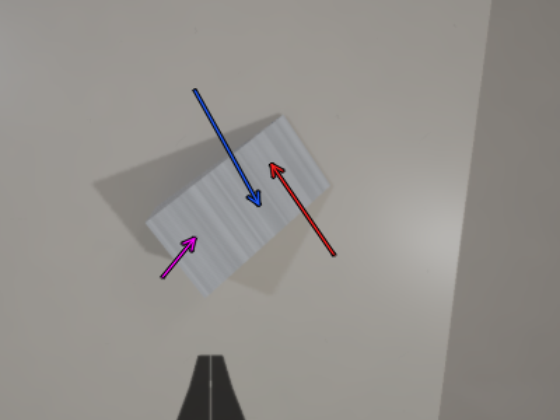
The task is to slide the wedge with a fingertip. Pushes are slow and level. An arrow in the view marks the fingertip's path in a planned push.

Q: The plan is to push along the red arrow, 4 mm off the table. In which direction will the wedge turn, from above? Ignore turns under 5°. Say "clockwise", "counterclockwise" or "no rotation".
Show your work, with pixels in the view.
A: The push goes from [333, 254] to [271, 164].
In the view, it goes mostly up.
The center of mass is at [225, 213]. Projected to the push's height, it's at [224, 209].
The push's line passes right of the center of mass.
Pushing up, right of the center of mass, turns it counterclockwise.
Answer: counterclockwise
